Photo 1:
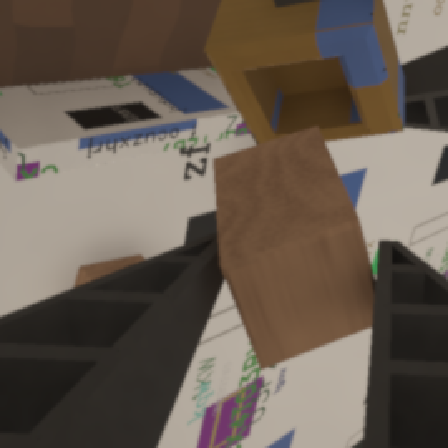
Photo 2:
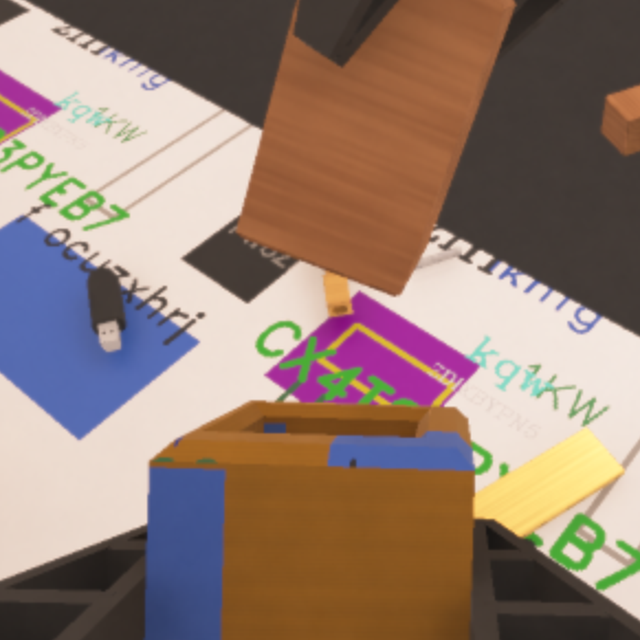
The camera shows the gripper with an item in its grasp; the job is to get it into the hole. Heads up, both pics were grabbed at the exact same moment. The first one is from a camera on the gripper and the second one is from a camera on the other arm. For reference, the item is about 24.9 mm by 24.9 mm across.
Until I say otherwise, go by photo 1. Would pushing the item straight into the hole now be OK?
Not yet. Tilt the item's back end 12 degrees to the left and 26 degrees away from the viewer, pivoting on its tip. Roll it 3 degrees anticlockwise, as seen from its back end. Move the item 2.6 mm to the right and 1.1 mm toward the viewer. Then slide it straight in.

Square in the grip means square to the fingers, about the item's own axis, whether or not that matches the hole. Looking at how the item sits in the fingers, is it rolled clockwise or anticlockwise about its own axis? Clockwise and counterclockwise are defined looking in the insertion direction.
Anticlockwise
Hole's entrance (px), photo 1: (303, 103)
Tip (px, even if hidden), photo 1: (279, 184)
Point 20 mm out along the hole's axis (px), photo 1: (294, 161)
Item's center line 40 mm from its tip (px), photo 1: (307, 289)
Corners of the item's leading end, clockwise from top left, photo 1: (218, 159), (313, 129), (336, 207), (246, 238)
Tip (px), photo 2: (338, 244)
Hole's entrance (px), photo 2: (330, 418)
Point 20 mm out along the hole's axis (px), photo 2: (334, 288)
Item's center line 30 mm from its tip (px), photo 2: (398, 57)
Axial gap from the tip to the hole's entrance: 26.8 mm
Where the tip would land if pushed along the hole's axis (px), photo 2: (333, 415)
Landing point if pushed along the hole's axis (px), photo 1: (293, 104)

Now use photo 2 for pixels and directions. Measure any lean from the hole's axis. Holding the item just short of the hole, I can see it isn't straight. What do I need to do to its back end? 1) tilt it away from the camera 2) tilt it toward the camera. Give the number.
1

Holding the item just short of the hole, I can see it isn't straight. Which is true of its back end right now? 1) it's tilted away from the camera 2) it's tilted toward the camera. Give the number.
2

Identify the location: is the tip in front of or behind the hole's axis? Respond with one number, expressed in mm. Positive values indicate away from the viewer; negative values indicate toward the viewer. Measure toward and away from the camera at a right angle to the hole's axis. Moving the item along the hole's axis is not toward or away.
2.8

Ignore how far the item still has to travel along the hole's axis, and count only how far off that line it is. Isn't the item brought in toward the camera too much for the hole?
No
